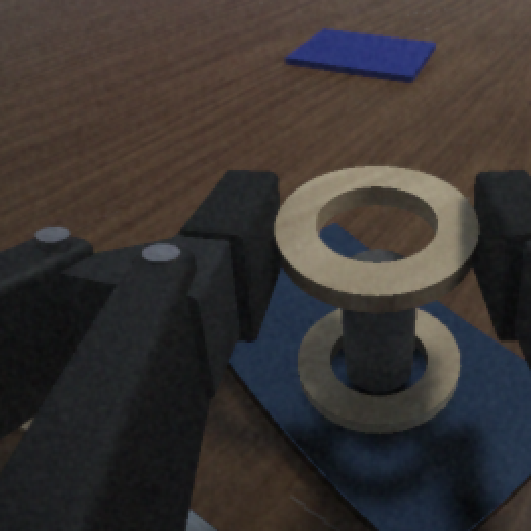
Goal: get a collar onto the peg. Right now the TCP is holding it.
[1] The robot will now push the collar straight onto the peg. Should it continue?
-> Yes. It's lined up and straight, so push it straight on.
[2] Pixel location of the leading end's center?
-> (376, 240)
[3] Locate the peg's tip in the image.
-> (378, 271)
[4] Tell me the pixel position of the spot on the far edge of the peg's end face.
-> (378, 249)
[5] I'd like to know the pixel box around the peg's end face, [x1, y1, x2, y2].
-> [345, 249, 411, 294]
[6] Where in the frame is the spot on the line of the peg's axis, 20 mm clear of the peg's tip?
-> (378, 184)
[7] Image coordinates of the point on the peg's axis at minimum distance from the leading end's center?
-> (378, 240)
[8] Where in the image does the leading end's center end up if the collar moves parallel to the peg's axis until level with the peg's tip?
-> (377, 271)
